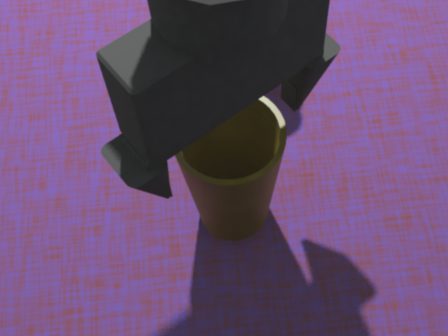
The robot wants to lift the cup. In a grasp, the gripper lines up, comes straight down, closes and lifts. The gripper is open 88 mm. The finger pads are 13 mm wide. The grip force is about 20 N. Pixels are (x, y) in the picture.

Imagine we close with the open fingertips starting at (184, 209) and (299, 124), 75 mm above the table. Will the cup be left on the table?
No.
